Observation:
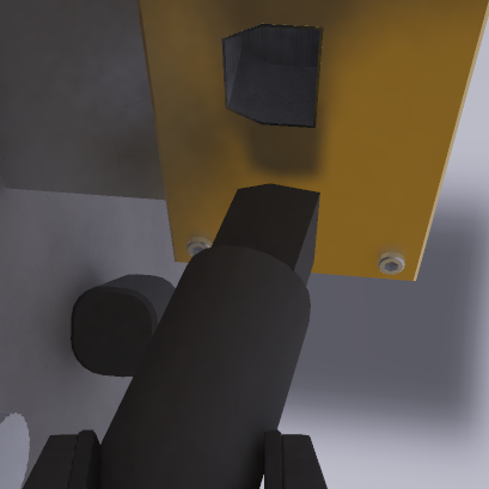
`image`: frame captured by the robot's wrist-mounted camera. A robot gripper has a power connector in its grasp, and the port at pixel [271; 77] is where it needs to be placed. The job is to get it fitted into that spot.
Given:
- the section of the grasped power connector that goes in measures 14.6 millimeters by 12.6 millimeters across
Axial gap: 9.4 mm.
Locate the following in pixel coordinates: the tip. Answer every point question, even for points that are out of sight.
(277, 220)
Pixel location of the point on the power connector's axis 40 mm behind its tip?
(192, 442)
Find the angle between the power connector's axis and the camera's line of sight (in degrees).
44 degrees
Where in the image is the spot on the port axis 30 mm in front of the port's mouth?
(245, 220)
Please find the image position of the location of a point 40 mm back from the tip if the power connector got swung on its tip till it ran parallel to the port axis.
(246, 451)
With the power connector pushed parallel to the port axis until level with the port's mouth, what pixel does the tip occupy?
(283, 181)
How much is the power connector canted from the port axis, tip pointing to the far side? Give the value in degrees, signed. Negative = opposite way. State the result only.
-1
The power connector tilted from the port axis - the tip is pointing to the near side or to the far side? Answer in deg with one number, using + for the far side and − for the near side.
-1
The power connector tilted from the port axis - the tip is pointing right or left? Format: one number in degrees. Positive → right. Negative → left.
9
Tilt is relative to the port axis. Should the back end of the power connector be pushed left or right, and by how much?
Right, 9°
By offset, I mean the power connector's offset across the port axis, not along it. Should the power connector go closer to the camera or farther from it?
Closer
